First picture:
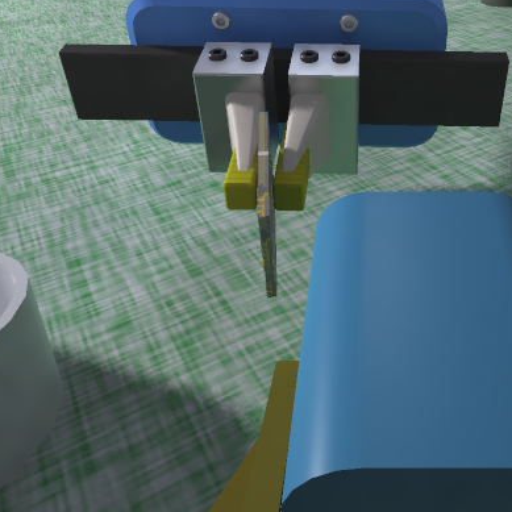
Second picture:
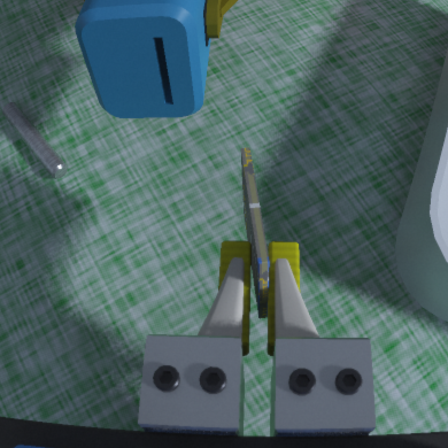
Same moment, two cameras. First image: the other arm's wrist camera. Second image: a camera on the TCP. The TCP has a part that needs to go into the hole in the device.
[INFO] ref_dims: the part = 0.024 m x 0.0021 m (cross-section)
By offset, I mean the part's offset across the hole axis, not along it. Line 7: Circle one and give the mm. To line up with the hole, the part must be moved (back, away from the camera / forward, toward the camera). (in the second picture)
Forward, toward the camera, 11.6 mm

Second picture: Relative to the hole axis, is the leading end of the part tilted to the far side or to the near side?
far side

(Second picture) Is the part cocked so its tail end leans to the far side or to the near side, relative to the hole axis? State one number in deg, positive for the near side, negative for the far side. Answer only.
10

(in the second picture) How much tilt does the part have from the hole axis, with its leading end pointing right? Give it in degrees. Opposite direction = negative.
-7

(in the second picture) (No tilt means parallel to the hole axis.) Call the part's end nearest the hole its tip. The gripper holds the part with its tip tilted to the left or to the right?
The tip is tilted to the left.

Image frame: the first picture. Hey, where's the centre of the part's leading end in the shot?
[268, 259]

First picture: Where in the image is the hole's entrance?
[382, 295]

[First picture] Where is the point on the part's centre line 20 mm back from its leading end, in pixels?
[267, 187]

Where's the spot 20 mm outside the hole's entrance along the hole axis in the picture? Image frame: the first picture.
[381, 212]

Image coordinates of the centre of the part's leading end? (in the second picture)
[246, 182]

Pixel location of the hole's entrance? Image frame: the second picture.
[163, 73]

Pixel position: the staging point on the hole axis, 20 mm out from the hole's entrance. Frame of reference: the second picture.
[152, 131]

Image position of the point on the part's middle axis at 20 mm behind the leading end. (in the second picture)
[256, 247]

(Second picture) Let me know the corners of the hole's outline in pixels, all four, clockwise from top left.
[152, 37], [162, 37], [173, 104], [164, 104]

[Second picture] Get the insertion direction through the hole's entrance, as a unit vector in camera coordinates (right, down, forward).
[0.02, -0.92, 0.39]

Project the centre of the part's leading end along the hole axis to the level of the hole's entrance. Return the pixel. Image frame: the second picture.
[248, 110]

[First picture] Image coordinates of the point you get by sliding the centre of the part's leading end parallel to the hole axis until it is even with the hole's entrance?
[246, 362]

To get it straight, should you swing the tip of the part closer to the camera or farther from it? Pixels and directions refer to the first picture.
closer
